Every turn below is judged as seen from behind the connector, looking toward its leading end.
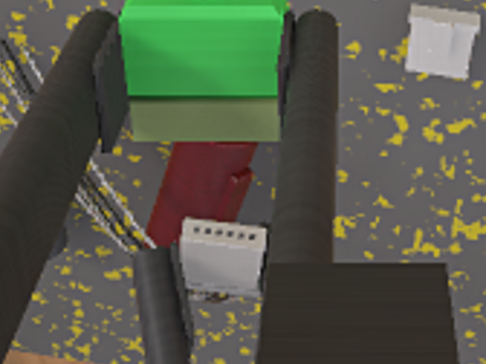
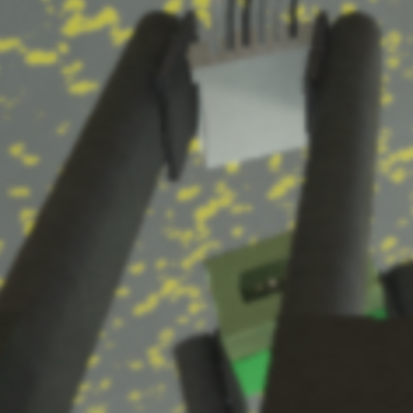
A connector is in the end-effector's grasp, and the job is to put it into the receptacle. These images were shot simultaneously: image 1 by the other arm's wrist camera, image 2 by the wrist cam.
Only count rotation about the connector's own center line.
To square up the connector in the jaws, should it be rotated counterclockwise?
no
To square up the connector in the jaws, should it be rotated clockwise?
yes
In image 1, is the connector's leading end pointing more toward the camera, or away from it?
toward
